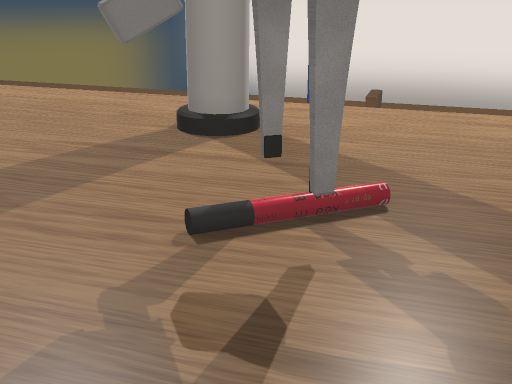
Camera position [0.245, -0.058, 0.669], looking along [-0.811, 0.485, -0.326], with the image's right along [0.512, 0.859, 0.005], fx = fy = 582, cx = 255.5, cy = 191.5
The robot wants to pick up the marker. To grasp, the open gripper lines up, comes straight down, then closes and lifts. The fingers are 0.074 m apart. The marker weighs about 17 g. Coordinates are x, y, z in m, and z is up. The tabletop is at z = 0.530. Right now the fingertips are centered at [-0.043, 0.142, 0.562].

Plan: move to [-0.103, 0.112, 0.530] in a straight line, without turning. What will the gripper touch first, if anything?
The marker
